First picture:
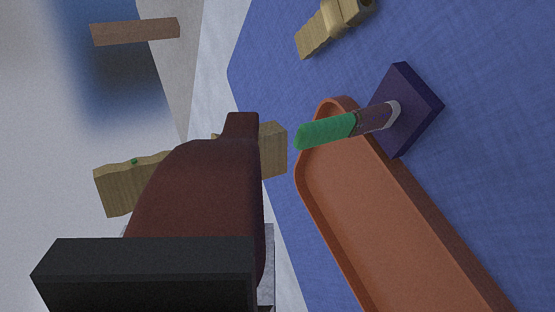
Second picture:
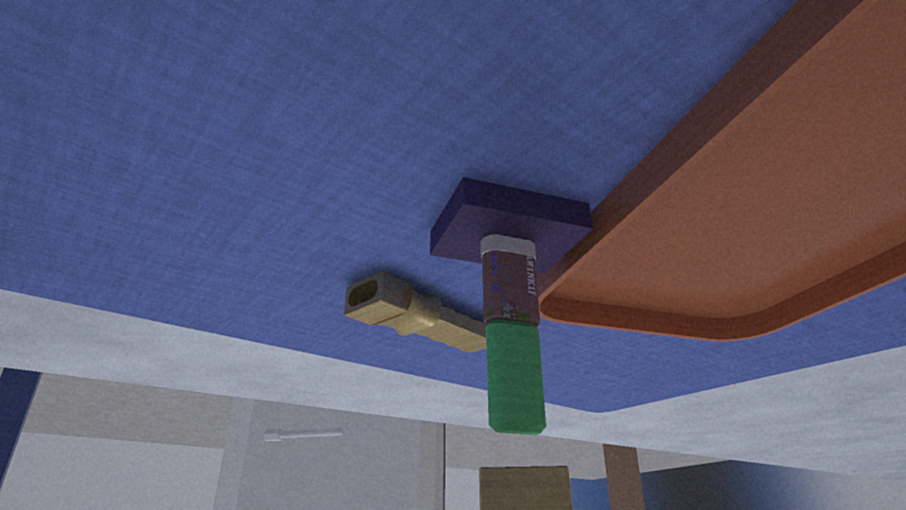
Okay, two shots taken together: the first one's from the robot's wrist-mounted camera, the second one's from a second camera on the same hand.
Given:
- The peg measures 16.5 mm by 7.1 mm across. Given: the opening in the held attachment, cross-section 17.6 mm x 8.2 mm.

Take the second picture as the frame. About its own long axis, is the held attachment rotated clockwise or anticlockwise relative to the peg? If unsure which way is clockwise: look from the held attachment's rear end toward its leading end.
Anticlockwise
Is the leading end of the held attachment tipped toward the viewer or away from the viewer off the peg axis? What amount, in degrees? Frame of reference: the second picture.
0.0°
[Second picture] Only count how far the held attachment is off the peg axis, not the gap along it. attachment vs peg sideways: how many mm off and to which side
0.9 mm, right
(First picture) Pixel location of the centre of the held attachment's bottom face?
[280, 146]
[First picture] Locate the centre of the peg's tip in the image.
[297, 138]
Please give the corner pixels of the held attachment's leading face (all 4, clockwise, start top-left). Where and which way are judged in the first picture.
[274, 119], [288, 130], [287, 173], [274, 160]
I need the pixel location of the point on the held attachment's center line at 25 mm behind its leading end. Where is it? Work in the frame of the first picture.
[229, 160]
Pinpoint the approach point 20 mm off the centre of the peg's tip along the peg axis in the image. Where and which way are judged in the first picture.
[258, 148]
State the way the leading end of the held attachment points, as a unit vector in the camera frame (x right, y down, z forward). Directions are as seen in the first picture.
[0.88, -0.24, 0.40]
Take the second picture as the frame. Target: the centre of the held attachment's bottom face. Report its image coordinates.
[523, 469]
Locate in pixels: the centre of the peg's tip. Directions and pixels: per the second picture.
[518, 432]
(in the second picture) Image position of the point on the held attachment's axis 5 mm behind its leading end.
[524, 490]
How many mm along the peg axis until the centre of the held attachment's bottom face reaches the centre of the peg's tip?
9.6 mm
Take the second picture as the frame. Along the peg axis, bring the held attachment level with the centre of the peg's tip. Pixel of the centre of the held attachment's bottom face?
[521, 431]
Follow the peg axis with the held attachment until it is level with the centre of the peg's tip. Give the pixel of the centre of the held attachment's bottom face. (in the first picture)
[299, 141]
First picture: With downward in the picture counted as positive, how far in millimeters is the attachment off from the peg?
+1.7 mm
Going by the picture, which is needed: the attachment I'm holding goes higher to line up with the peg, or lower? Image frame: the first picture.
higher
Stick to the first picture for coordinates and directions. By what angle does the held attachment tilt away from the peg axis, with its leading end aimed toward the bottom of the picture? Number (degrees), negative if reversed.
0.0
